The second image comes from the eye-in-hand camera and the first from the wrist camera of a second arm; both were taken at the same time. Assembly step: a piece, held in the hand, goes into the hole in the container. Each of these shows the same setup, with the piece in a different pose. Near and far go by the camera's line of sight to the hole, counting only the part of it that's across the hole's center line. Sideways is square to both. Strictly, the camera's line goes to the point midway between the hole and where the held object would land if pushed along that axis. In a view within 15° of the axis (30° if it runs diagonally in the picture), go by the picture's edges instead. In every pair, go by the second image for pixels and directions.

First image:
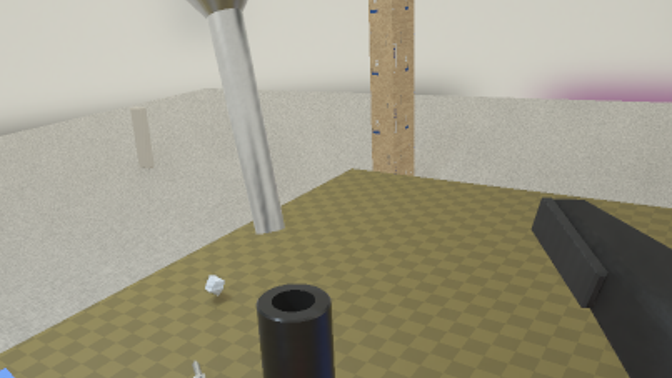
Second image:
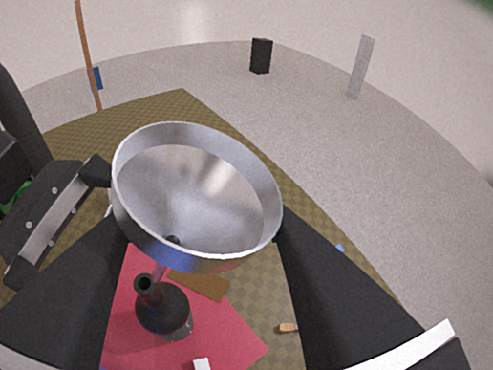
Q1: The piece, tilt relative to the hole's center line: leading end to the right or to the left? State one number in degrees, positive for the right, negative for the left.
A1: -15
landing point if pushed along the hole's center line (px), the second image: x=158, y=284

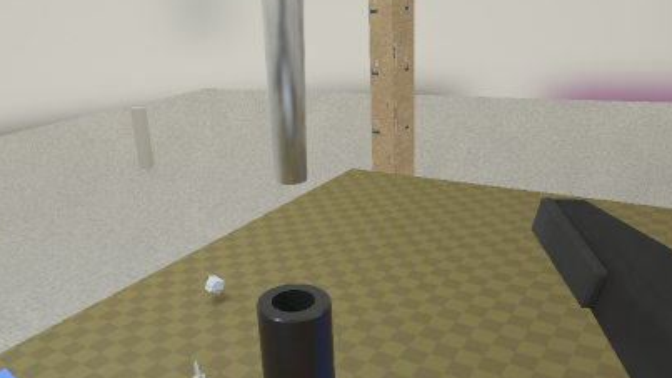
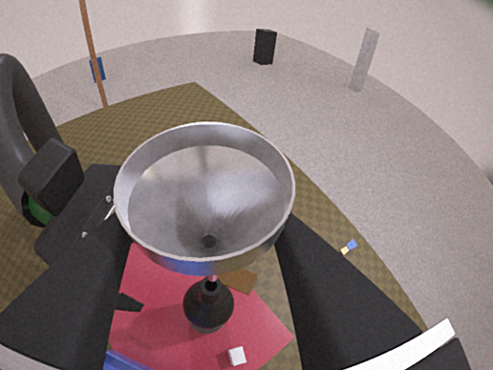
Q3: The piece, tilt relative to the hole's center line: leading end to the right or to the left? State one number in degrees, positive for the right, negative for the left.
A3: +4
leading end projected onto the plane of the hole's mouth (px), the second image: x=211, y=287

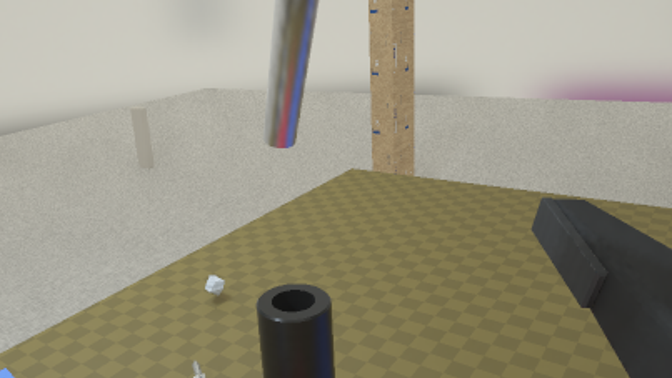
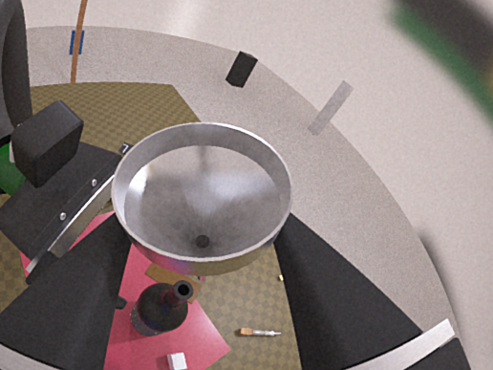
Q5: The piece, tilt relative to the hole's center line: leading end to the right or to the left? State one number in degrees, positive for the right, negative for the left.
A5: +21
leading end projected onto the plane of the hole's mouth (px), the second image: x=185, y=290

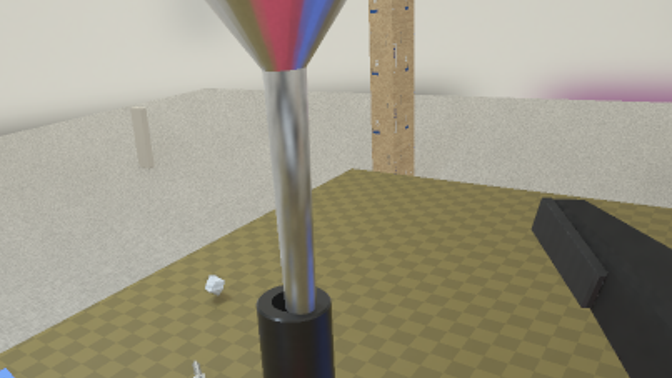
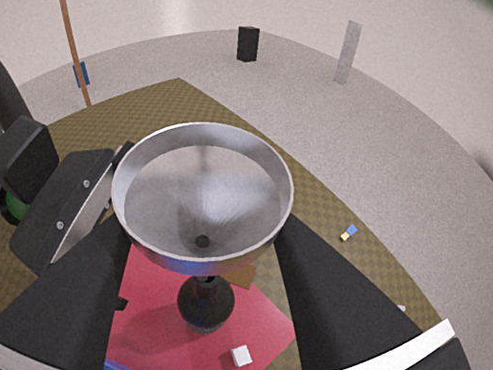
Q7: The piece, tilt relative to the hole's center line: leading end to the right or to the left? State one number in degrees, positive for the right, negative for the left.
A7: 0
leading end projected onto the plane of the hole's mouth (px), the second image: x=202, y=276

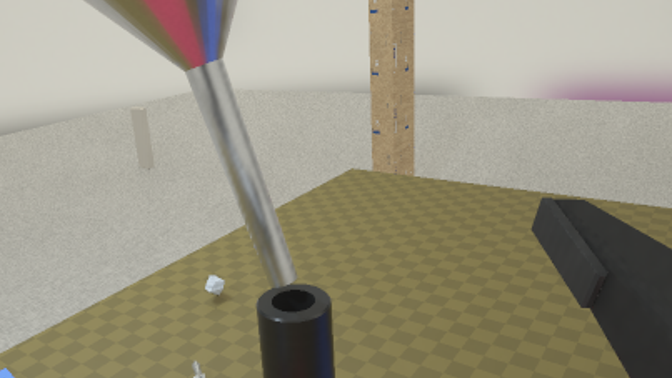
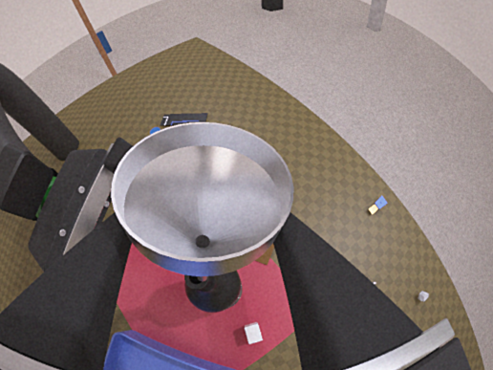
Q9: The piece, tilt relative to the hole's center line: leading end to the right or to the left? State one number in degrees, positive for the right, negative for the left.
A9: -10
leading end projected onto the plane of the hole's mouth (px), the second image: x=203, y=276

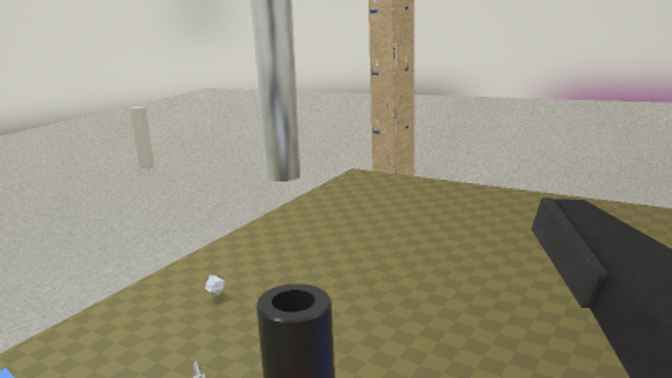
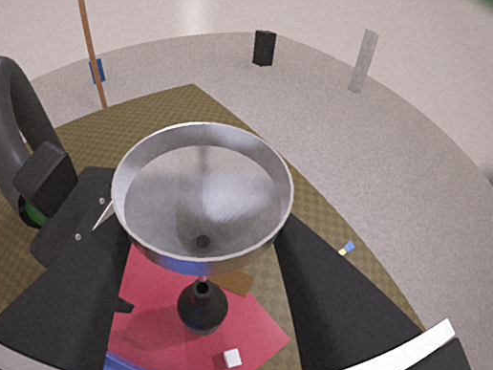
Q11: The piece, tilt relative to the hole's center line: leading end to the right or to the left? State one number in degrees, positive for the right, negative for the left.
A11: 0
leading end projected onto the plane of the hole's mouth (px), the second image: x=202, y=287
